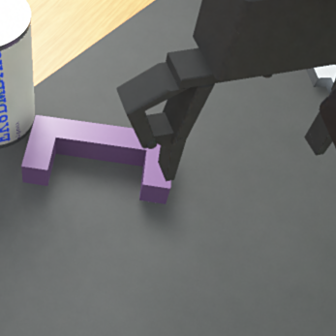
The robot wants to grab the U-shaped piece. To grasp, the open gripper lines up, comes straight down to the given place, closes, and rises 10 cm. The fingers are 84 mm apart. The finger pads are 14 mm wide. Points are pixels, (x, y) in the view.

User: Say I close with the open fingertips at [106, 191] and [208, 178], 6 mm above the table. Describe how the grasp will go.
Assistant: It's held firmly, and lifts cleanly.
